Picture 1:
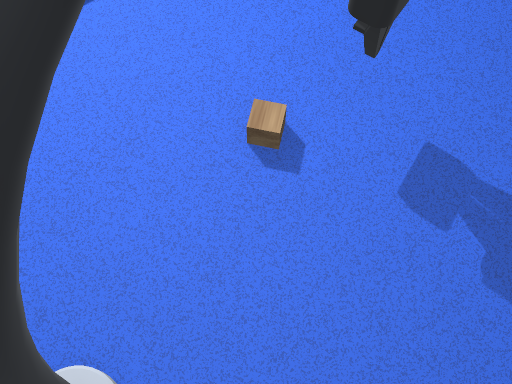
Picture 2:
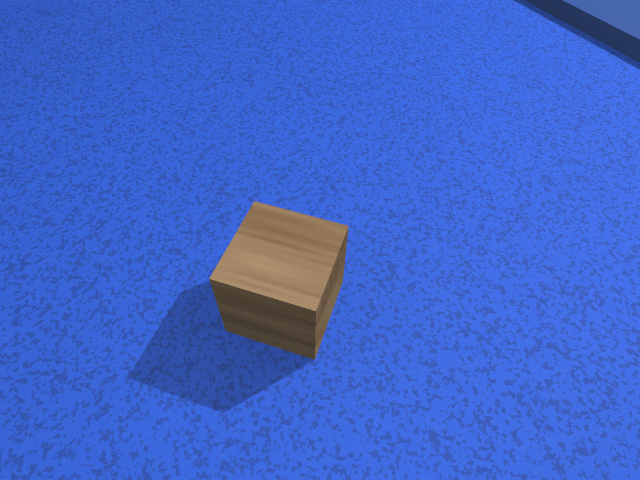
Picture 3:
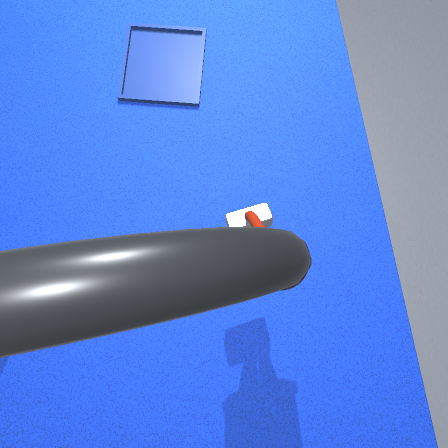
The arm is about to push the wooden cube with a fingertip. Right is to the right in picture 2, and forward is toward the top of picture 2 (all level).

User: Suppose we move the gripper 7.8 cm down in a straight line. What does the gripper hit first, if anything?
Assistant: Nothing
